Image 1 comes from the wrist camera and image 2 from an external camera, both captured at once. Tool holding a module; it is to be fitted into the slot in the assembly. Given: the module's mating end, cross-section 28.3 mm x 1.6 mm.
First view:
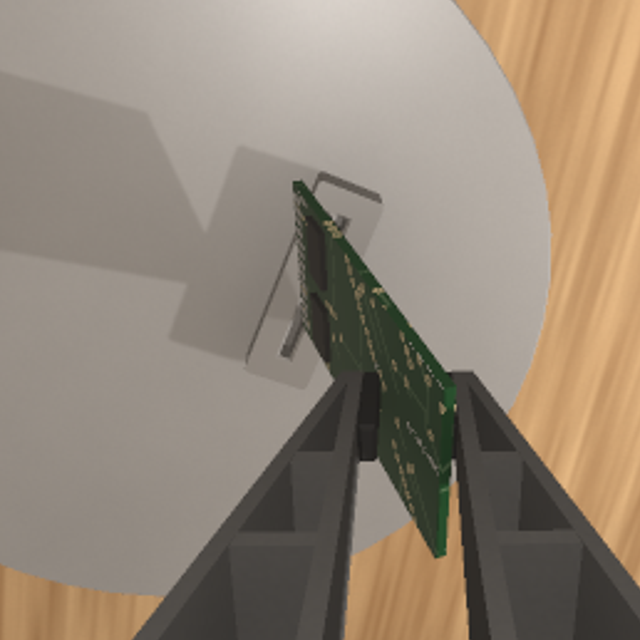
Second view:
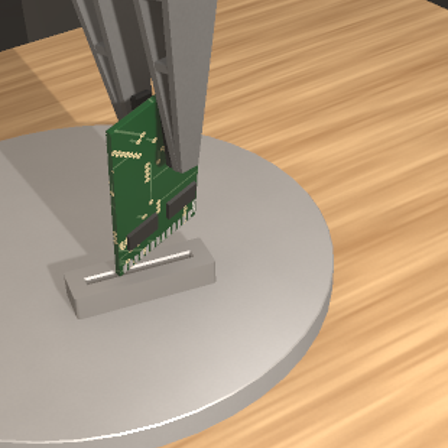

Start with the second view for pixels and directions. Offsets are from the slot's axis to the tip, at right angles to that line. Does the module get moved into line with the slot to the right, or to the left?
left
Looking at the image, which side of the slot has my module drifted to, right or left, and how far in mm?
Right, 5 mm
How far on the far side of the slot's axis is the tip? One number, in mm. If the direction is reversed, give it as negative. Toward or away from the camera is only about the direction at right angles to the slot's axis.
6
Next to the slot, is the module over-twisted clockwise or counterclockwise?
counterclockwise
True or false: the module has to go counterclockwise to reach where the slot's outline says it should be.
False.
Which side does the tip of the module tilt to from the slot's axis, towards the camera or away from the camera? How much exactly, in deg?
Away, 20.2°
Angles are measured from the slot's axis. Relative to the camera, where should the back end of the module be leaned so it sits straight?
Away from the camera
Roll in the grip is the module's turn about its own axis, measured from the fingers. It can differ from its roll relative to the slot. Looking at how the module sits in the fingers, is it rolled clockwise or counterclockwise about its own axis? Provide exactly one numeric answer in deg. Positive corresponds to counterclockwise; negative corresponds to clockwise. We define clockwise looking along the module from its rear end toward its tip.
-0.7
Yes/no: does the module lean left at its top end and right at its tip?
no
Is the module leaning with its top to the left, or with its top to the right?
Top to the right
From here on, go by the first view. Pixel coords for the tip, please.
(302, 256)
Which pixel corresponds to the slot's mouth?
(312, 290)
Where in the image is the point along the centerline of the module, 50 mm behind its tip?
(421, 441)
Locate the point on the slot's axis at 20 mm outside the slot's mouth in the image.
(312, 337)
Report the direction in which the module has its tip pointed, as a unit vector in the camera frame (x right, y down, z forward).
[-0.43, -0.52, 0.74]
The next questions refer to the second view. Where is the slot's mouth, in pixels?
(139, 267)
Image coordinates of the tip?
(156, 243)
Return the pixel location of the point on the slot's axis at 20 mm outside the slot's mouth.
(132, 204)
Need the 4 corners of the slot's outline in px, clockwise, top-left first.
(86, 279), (189, 251), (191, 256), (88, 283)
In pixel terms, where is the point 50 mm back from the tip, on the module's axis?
(156, 118)
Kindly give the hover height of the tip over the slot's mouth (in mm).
3 mm
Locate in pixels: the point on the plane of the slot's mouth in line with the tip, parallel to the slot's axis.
(157, 252)
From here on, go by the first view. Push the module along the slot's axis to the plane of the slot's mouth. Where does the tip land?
(302, 250)
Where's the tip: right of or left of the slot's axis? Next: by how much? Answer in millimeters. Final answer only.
Left, 2 mm
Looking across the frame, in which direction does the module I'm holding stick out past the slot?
To the left.
